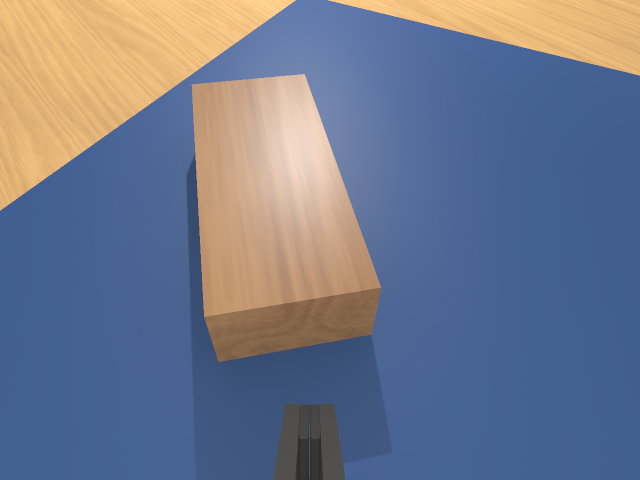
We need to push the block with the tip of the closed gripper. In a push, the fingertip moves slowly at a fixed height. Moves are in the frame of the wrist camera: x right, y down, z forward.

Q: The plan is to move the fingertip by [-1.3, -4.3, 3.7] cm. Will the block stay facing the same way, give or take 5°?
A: Yes.
